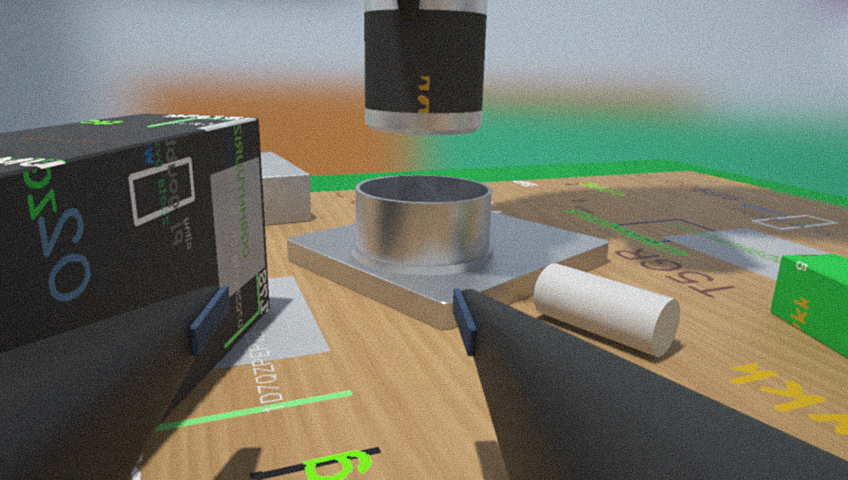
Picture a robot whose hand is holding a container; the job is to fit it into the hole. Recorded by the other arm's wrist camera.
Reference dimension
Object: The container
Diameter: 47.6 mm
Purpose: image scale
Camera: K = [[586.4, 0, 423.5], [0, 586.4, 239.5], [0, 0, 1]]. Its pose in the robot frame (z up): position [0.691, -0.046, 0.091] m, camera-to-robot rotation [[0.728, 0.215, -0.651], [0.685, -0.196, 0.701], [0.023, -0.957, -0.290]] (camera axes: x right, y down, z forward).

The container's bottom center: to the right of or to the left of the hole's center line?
Left
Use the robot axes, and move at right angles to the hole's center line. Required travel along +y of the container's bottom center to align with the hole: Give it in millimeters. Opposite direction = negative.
2.7
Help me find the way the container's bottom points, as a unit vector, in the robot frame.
[0.00, 0.00, -1.00]
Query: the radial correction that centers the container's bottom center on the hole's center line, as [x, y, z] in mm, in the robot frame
[-1.4, 2.7, 0.0]
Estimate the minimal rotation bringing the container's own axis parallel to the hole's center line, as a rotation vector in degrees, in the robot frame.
[0, 0, 0]
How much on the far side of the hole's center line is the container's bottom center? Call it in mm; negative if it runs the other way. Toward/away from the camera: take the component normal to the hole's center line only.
-3.0
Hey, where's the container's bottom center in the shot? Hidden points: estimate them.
[423, 128]
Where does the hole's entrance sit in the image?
[423, 187]
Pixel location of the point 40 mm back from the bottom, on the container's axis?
[425, 25]
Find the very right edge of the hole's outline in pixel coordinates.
[487, 189]
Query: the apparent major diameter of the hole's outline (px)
129 px
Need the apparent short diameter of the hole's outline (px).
26 px
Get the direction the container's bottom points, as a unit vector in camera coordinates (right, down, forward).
[-0.02, 0.96, 0.29]
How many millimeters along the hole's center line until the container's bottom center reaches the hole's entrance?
25.2 mm
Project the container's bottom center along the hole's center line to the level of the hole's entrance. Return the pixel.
[421, 189]
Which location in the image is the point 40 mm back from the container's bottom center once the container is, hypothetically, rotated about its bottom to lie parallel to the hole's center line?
[425, 25]
